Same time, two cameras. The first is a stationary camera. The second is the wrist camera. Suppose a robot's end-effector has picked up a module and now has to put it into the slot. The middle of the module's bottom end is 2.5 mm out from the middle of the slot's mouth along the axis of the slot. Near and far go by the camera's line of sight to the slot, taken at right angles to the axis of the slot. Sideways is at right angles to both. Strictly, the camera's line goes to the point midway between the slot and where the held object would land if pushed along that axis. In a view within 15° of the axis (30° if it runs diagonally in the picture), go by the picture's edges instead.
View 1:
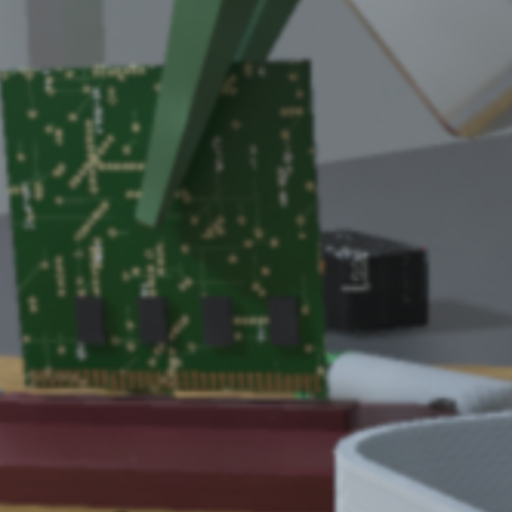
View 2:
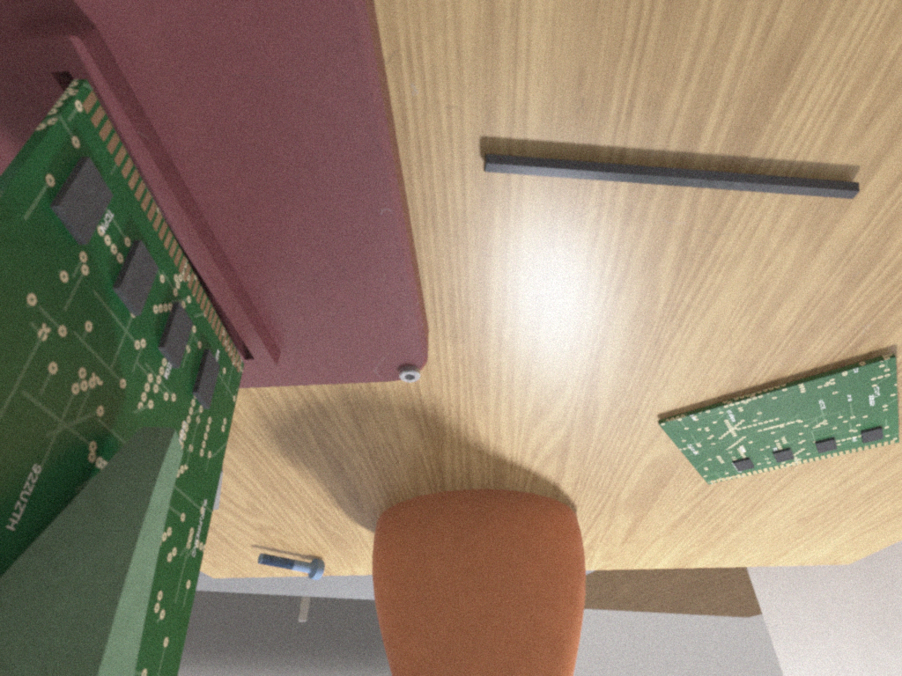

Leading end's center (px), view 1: (173, 390)
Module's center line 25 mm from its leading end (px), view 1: (164, 270)
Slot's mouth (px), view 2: (181, 255)
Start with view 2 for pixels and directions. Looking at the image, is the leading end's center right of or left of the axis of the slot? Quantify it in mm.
0.8 mm right
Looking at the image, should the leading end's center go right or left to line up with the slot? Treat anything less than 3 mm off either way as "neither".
neither
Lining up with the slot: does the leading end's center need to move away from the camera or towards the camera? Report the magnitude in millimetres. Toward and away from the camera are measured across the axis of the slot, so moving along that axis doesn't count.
1.6 mm away
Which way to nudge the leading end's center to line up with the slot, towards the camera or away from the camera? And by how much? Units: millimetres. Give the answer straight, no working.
1.6 mm away
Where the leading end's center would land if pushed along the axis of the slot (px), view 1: (173, 401)
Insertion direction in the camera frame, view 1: [0.04, 0.98, 0.18]
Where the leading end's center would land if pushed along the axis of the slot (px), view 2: (188, 252)
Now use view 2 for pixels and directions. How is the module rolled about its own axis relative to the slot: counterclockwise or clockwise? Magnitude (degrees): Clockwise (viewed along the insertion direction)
5 degrees clockwise
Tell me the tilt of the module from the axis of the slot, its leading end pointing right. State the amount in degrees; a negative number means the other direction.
-3
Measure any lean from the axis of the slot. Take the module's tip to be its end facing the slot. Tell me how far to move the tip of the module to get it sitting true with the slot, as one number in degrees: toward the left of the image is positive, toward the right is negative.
-3°
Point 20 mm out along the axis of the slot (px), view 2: (142, 340)
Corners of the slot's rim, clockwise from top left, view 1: (18, 398), (22, 395), (332, 402), (329, 405)
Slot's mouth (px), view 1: (172, 400)
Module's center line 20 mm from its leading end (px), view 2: (152, 350)
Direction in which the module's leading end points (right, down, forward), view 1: [0.08, 0.97, 0.22]
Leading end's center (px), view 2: (183, 261)
